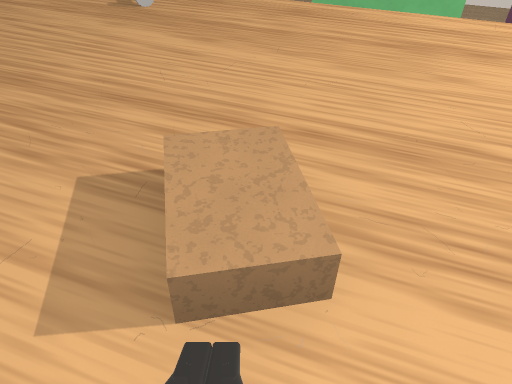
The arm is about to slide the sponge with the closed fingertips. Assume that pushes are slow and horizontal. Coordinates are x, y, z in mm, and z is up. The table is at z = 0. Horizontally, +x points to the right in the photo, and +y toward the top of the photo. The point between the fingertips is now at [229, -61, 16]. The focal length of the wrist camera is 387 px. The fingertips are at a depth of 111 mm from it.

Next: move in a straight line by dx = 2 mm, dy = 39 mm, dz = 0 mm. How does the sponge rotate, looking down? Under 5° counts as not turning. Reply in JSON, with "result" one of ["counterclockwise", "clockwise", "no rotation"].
{"result": "no rotation"}

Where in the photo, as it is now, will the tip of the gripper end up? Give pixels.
[226, 264]
